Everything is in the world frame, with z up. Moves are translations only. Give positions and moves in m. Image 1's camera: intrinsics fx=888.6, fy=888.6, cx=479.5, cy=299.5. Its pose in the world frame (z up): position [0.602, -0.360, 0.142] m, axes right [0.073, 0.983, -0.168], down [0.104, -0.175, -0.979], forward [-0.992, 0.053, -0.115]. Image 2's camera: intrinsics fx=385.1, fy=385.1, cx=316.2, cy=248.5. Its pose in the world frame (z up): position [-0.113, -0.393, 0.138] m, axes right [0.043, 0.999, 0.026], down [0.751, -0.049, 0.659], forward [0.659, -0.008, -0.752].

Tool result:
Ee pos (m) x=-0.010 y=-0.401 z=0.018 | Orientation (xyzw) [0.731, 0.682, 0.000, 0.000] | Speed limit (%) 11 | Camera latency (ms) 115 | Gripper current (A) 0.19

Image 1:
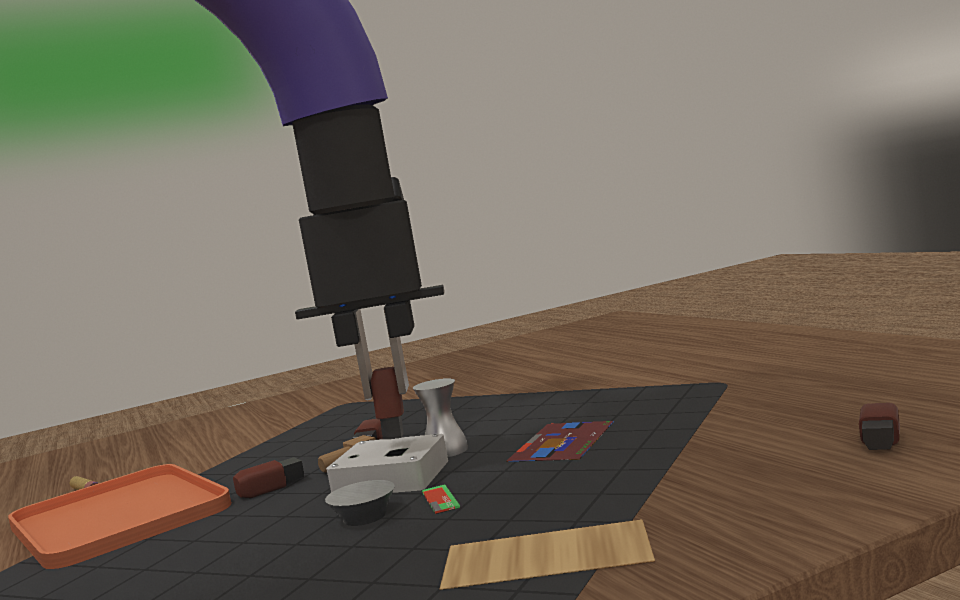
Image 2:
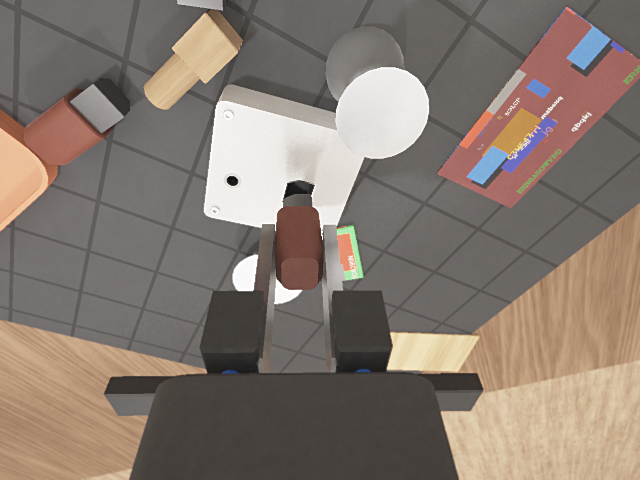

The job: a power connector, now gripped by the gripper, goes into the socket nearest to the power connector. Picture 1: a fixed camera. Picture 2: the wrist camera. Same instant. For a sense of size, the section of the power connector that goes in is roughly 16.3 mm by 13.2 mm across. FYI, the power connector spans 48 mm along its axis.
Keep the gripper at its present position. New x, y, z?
x=-0.010 y=-0.401 z=0.018
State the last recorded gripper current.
0.19 A
